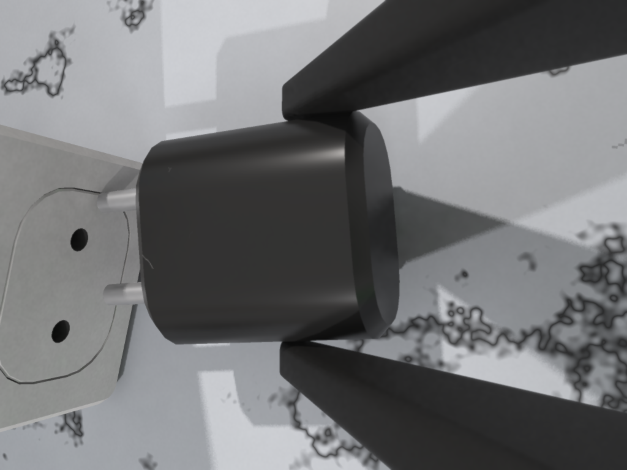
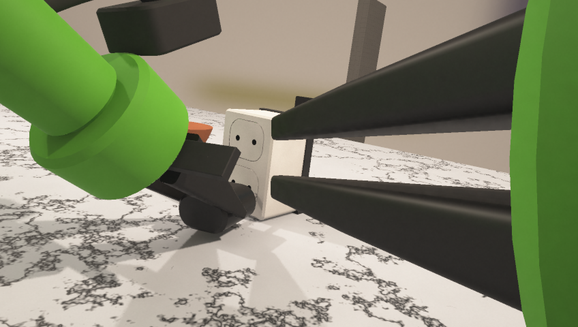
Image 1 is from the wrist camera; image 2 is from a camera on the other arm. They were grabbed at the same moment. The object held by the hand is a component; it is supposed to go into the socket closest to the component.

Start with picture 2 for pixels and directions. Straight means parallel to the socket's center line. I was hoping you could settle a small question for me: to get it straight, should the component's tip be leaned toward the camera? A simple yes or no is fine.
Yes
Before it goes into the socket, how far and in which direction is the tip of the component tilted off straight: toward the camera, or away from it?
15° away from the camera
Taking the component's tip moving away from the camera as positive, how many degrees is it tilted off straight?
15°
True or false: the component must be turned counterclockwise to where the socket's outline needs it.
False
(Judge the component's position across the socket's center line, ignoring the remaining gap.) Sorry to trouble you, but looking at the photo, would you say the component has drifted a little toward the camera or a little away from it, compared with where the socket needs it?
toward
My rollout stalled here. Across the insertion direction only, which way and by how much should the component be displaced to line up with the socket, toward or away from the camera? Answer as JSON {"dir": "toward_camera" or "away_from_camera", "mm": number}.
{"dir": "away_from_camera", "mm": 6.3}
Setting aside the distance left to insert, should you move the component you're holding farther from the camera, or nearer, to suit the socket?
Farther
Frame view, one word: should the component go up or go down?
up
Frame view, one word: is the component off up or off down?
down
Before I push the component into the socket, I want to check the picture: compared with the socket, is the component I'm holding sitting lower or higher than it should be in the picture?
lower
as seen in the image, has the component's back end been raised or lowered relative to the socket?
it's been lowered.
